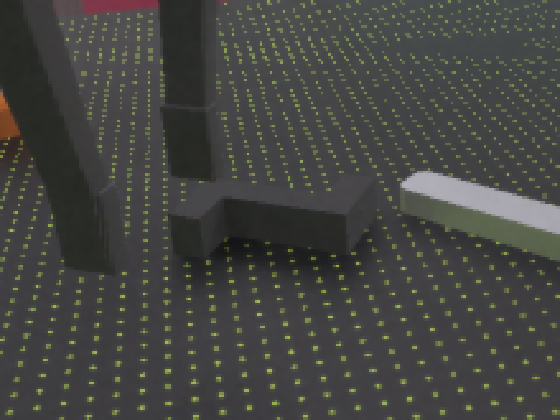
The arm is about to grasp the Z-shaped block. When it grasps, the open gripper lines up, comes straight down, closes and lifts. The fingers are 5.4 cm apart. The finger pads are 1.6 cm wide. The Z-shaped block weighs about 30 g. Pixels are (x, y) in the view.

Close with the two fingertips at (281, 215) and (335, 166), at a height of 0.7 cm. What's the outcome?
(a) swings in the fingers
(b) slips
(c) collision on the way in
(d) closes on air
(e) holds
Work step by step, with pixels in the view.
Way in: a finger hits the Z-shaped block at (260, 189).
Answer: c
